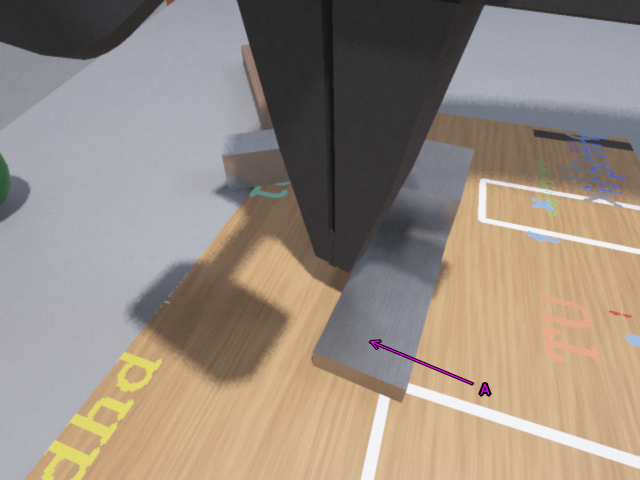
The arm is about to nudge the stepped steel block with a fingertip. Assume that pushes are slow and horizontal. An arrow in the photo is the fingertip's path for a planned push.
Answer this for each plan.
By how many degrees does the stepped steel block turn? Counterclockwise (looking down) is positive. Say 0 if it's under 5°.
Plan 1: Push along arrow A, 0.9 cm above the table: -16
